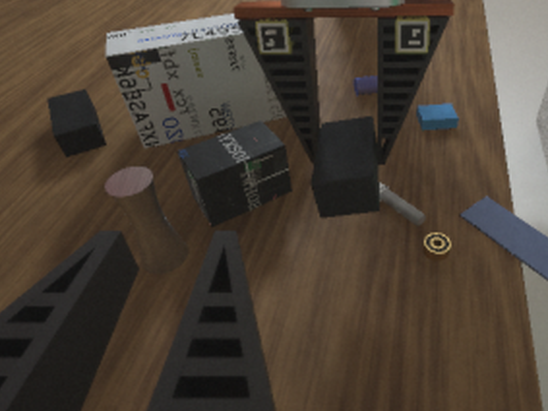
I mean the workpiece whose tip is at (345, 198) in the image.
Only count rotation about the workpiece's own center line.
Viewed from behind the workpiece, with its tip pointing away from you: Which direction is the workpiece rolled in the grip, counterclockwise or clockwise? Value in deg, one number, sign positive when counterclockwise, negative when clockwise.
-8
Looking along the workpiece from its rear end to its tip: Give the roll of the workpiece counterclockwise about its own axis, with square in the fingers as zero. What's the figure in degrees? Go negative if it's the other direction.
-8
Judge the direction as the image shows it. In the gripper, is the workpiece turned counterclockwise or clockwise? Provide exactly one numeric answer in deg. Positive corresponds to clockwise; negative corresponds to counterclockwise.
-8
